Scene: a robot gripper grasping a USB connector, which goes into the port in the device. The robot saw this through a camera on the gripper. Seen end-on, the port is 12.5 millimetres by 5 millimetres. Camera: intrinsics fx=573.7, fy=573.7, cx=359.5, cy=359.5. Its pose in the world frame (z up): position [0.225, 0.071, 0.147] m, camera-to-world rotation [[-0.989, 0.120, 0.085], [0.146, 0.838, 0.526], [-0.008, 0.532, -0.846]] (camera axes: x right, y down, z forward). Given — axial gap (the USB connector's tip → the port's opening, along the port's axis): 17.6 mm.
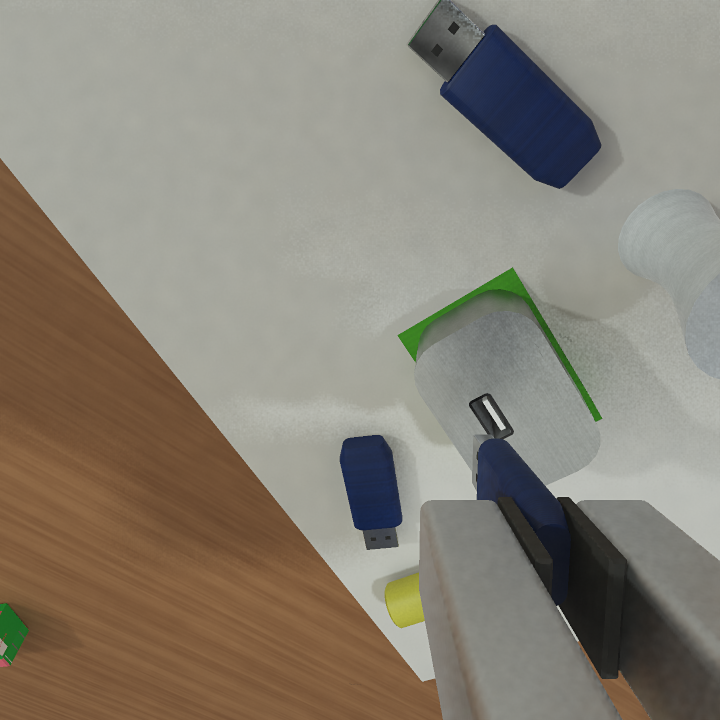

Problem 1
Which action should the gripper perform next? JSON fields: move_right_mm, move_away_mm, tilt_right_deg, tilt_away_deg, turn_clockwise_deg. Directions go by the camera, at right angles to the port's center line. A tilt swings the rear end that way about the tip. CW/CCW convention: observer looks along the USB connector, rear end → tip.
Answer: {"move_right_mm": 3.6, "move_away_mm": -1.5, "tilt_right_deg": -10, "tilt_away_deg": 11, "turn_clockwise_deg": -33}
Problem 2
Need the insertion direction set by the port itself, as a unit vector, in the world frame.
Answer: [-0.10, 0.20, -0.97]
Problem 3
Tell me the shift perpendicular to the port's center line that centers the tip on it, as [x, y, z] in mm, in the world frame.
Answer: [-3.5, -1.7, 0.0]
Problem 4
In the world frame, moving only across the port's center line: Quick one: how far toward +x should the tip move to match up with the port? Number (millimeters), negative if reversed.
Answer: -4
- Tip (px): (481, 458)
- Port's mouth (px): (491, 418)
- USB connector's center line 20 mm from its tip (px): (502, 491)
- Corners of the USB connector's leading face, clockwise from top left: (473, 434), (492, 434), (490, 483), (471, 483)
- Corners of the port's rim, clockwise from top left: (470, 403), (487, 394), (511, 432), (494, 440)
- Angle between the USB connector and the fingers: 0 deg
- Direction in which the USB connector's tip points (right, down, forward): [0.00, -0.16, 0.99]
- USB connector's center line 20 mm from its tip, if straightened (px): (487, 509)
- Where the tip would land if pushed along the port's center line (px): (478, 424)
